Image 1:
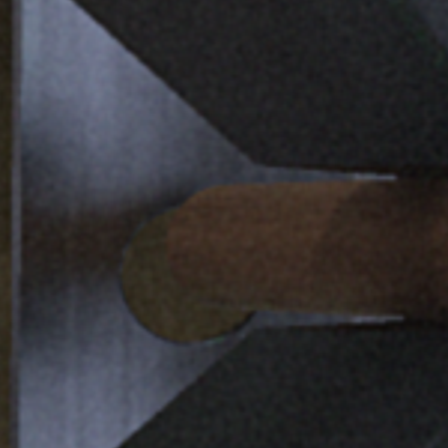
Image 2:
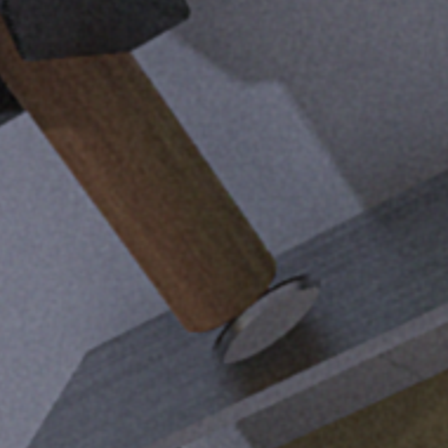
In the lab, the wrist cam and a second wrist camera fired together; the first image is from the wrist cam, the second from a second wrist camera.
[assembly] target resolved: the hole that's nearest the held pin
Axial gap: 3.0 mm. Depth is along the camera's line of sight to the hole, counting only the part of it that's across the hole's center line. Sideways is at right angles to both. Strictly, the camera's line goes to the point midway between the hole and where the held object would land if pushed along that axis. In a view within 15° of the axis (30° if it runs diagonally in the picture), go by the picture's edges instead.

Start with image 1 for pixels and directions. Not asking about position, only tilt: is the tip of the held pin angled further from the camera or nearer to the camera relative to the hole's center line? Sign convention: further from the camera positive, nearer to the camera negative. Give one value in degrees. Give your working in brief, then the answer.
Tip at (228, 246)
30 mm back along its center line: (410, 248)
If it were straight, that would be at (410, 248)
The difference has a component of 0.0 px further from the camera
At about 10.84 px/mm, that's 0.0 / 10.84 = 0.0 mm
Its back end leans asin(0.0 / 30) = 0° that way
Answer: 0

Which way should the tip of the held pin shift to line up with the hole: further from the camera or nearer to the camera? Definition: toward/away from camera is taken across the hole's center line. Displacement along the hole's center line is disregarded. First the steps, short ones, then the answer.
Image 1: tip at (228, 246), hole at (196, 274)
Image 2: tip at (233, 298), hole at (266, 317)
Let g be the gap along the axis, d the offset away from image 1's camera, and s the offset downward in image 1
s ≈ -2.8 mm
In image 1 it looks 2.5 mm out along the axis: 0.44 g + 0.9 d + 0.02 s = 2.5
In image 2 it looks 3.8 mm out along the axis: 0.93 g + 0.31 d - 0.18 s = 3.8
Solving: g = 3.1 mm, d = 1.3 mm
Answer: Nearer
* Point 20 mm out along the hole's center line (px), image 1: (309, 278)
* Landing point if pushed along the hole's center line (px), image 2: (248, 319)
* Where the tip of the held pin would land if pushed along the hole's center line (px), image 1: (212, 246)

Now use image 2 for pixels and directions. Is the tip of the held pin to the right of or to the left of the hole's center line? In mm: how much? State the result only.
Left, 1.6 mm

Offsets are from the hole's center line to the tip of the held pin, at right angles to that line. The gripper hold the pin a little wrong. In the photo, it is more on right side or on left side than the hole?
Left side
